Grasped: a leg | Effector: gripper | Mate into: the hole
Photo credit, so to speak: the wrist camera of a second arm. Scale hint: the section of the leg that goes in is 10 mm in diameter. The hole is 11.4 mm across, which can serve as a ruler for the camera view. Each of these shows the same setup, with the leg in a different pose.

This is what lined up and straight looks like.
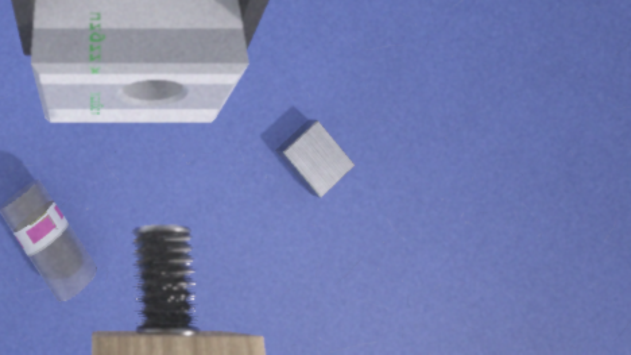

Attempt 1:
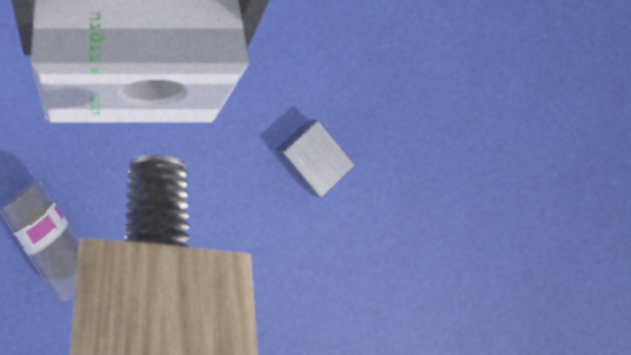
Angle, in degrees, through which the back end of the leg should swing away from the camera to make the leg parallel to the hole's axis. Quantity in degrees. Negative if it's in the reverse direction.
5
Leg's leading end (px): x=157, y=164

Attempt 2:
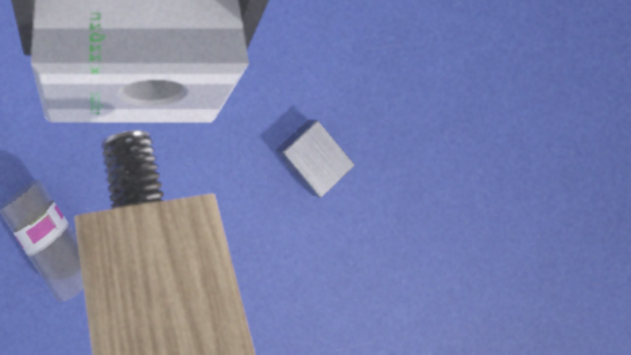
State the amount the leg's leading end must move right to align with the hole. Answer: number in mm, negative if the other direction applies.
5
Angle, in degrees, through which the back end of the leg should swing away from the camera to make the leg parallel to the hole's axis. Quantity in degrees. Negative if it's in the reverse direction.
2
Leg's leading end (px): x=125, y=139

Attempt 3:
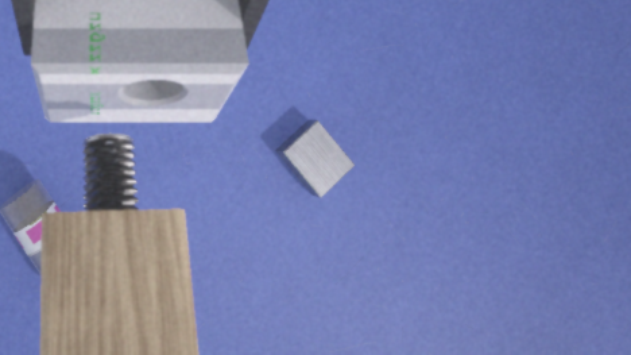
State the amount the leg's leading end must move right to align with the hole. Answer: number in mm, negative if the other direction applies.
9
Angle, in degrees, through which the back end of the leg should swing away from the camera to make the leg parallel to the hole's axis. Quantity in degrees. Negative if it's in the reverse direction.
0
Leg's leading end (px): x=108, y=140

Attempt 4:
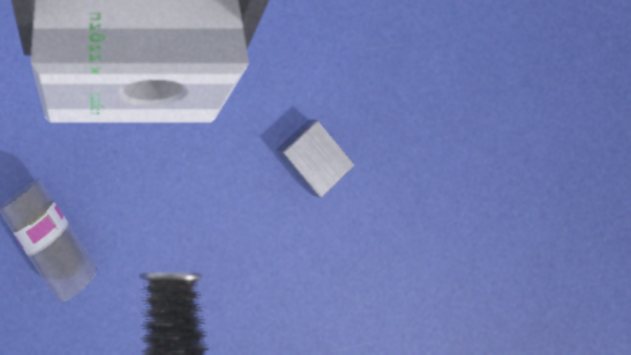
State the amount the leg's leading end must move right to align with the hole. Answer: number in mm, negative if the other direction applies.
-1
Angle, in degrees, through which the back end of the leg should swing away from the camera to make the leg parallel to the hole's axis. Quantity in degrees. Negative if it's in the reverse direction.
-2
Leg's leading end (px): x=170, y=273

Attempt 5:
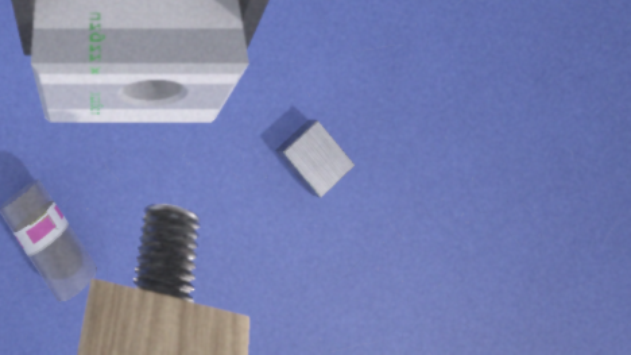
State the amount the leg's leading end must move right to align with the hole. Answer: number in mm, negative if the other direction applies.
-2
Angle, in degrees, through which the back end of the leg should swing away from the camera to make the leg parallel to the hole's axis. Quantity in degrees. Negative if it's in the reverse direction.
7
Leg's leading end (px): x=172, y=212

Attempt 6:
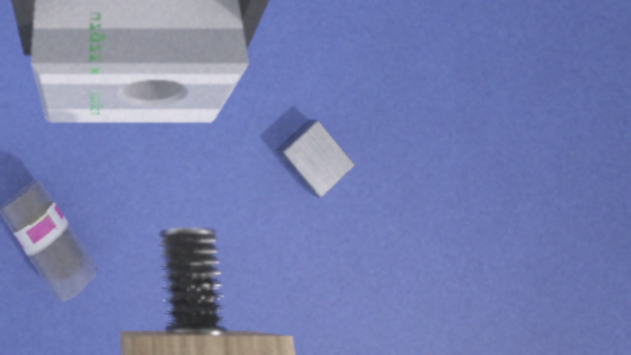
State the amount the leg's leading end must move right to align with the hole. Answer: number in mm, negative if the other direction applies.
-4
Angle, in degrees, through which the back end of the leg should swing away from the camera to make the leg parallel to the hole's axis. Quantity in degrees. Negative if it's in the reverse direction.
0
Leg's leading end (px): x=187, y=231

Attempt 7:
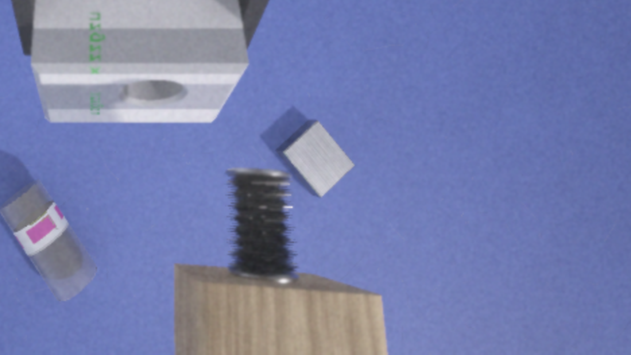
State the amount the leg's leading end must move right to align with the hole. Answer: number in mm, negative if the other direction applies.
-16
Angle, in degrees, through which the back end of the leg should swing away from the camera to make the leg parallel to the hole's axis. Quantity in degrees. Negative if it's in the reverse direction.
-9
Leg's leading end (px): x=257, y=171
